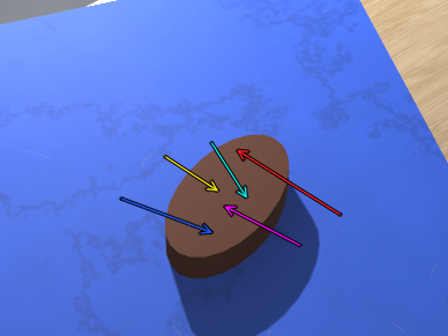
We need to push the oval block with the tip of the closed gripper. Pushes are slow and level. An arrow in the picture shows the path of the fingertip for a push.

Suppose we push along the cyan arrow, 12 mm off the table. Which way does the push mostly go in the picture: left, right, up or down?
down

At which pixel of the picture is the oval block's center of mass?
[228, 204]

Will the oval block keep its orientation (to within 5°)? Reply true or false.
false
